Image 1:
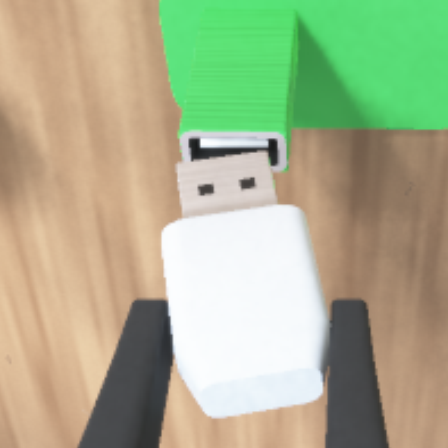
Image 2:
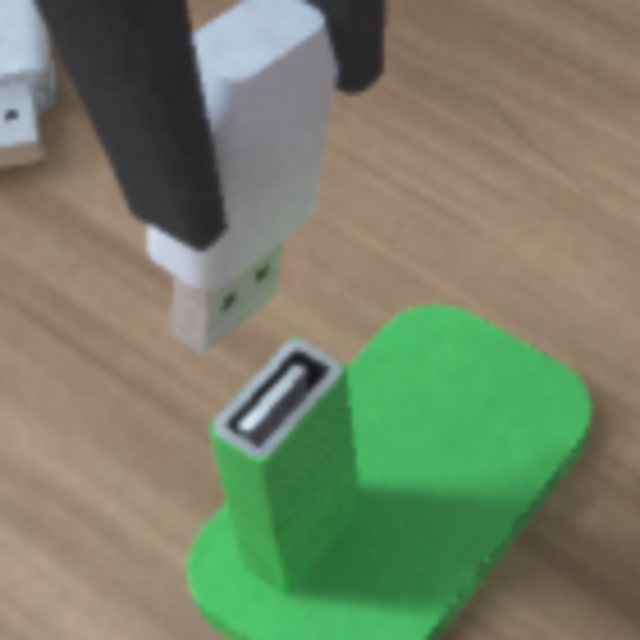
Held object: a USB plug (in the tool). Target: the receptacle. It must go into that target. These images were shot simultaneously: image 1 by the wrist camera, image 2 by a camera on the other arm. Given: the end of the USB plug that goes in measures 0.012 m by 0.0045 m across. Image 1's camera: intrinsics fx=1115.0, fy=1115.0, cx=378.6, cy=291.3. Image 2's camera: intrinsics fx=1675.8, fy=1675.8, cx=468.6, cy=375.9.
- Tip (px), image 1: x=223, y=167
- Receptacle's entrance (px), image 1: x=234, y=151
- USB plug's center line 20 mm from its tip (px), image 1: x=243, y=283
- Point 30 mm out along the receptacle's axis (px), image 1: x=212, y=308
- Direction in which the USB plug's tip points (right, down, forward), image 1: [-0.21, -0.77, 0.61]
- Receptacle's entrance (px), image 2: x=278, y=397
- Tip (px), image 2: x=224, y=314
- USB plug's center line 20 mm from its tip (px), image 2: x=239, y=170
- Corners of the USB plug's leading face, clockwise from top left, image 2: x=169, y=334, x=243, y=273, x=277, y=295, x=203, y=357
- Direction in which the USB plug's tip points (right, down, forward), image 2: [-0.18, 0.66, 0.73]
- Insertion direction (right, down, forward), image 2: [0.00, 0.57, 0.82]
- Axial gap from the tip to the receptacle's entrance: 10.3 mm
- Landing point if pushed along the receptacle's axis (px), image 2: x=236, y=371
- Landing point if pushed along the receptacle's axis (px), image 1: x=230, y=118
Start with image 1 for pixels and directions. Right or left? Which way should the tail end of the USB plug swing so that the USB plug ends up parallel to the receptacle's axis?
Left
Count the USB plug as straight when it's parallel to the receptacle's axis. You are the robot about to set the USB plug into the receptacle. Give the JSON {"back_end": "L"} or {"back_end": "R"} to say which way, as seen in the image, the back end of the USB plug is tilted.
{"back_end": "R"}
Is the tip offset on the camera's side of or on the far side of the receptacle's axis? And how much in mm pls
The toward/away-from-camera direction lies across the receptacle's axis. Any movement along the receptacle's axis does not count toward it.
Camera's side, 5.7 mm
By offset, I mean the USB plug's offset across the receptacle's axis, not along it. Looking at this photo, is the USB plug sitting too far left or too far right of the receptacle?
It's sitting too far left.
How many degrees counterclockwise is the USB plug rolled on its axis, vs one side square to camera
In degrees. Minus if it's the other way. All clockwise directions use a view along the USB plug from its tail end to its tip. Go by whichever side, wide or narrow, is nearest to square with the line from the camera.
-1
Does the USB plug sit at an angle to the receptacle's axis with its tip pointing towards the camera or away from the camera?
Towards
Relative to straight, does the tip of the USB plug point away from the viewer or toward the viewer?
toward
